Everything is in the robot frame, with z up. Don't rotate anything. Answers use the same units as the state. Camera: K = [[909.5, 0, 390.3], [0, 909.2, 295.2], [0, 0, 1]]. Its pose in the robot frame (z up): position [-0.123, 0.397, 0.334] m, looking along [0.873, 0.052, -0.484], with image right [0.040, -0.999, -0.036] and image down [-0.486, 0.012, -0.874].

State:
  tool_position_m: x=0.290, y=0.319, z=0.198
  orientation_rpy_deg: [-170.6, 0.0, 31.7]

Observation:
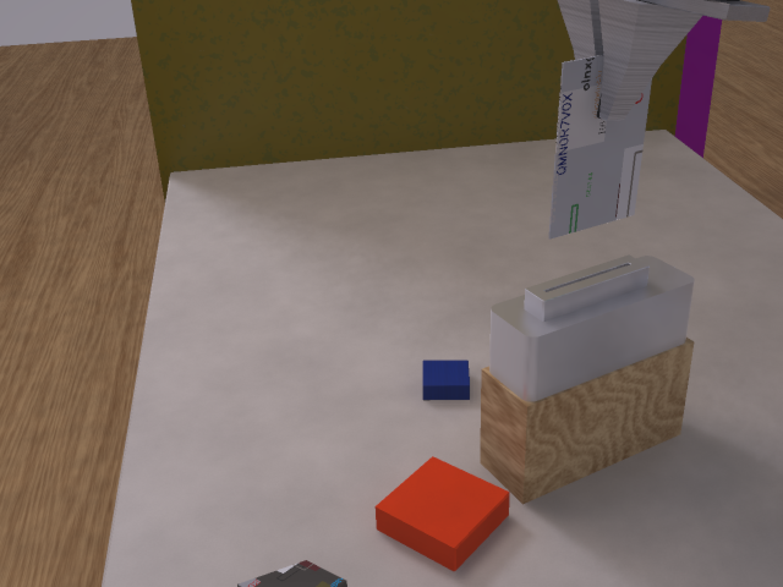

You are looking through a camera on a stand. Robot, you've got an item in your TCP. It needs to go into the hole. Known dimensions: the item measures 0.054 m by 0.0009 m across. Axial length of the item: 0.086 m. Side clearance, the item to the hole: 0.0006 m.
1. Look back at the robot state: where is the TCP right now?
x=0.290, y=0.319, z=0.198

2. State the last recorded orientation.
[-170.6, 0.0, 31.7]
